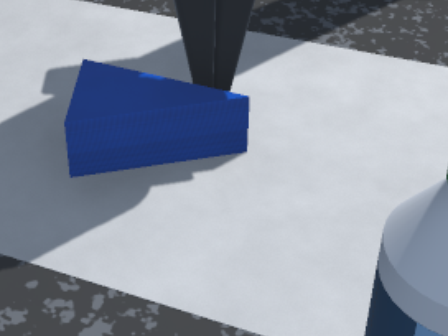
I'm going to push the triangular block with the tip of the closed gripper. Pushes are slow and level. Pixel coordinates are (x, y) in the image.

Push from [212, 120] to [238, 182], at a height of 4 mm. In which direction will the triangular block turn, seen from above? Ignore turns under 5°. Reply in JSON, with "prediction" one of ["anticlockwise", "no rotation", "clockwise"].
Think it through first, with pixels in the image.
In the image, it goes mostly down.
The center of mass is at [132, 119]. Projected to the push's height, it's at [133, 140].
The push's line passes right of the center of mass.
Pushing down, right of the center of mass, turns it clockwise.
Answer: {"prediction": "clockwise"}
